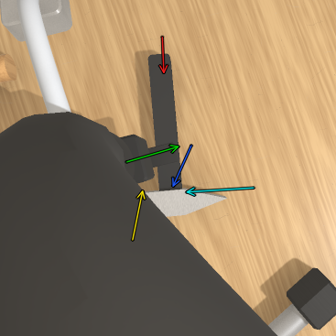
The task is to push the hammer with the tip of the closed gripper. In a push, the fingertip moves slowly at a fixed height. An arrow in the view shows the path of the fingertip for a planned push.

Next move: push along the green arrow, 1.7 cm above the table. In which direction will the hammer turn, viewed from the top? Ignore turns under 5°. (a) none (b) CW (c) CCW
b

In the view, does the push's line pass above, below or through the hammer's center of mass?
Above it

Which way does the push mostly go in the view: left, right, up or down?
right

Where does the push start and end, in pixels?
From (126, 161) to (178, 146)
